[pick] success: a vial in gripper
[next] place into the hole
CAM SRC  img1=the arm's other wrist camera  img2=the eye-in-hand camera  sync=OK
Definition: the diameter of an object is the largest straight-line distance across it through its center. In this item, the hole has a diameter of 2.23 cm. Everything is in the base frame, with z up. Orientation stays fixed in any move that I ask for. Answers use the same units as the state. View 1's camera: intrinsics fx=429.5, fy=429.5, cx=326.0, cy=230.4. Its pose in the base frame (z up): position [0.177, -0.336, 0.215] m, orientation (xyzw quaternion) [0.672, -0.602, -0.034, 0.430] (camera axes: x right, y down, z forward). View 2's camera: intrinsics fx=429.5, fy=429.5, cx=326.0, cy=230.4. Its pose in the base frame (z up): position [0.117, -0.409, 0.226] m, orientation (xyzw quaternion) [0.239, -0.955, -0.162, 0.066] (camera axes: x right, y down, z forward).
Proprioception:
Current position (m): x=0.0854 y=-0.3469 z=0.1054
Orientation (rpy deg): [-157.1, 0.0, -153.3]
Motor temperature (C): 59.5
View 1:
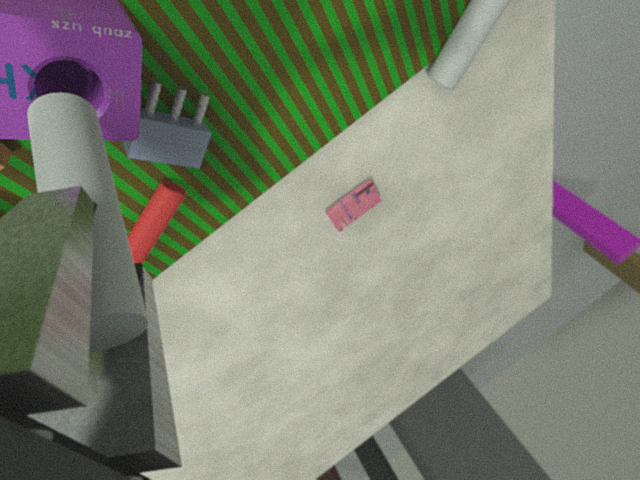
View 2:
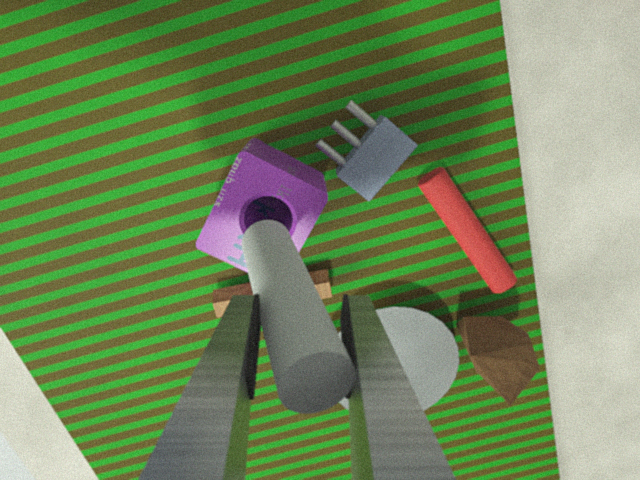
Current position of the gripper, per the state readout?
x=0.0854 y=-0.3469 z=0.1054
